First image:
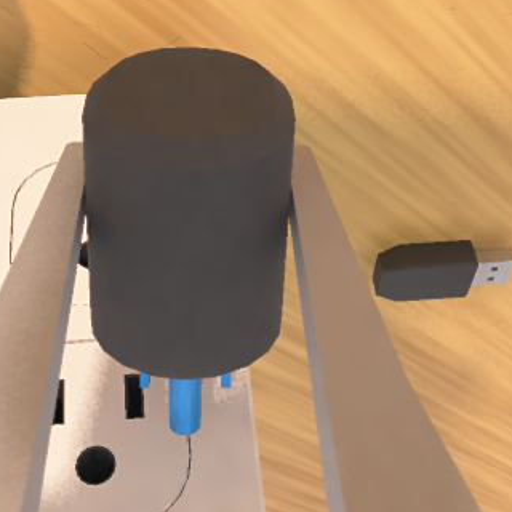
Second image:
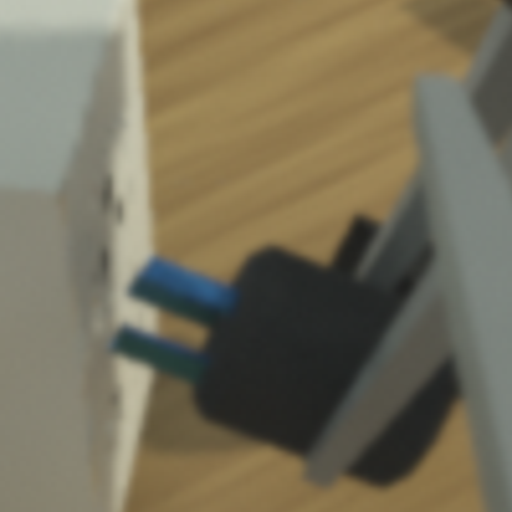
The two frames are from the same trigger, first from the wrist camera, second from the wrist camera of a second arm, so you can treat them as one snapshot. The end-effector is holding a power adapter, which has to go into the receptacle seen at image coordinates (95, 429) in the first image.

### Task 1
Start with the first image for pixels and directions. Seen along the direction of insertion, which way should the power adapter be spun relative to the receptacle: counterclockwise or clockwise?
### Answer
It should be spun counterclockwise.
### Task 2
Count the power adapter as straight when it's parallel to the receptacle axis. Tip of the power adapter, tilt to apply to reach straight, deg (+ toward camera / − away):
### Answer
-21°
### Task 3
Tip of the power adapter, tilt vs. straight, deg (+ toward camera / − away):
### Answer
21°
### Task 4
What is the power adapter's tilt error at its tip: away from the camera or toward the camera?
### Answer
The tip is off by 21° toward the camera.
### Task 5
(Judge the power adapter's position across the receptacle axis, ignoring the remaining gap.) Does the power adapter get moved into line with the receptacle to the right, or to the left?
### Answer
left
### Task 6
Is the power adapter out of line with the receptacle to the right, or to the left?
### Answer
right
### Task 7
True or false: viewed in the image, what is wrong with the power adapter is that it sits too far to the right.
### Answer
True
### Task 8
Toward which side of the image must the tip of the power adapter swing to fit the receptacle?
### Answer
Right
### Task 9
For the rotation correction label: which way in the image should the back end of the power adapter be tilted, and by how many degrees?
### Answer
Left, 4°
